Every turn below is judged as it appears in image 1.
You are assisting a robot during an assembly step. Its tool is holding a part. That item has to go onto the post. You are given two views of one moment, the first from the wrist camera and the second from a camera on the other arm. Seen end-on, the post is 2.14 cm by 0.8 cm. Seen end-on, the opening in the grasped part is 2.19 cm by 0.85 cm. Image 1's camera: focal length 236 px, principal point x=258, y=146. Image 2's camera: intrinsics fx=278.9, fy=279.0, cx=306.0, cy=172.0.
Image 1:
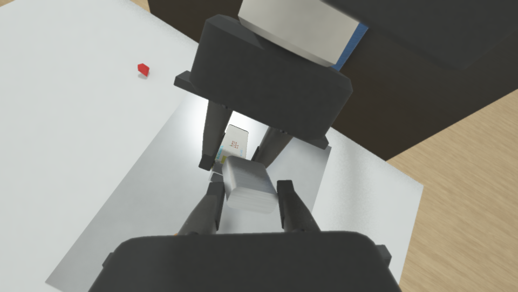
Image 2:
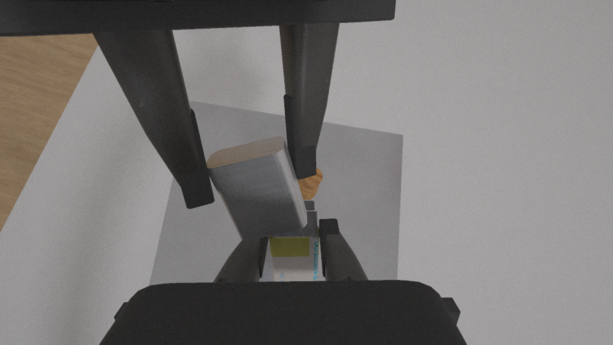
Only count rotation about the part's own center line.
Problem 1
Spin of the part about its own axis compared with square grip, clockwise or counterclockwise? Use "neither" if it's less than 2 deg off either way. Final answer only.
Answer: Clockwise

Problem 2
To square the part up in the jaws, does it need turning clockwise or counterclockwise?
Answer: Counterclockwise
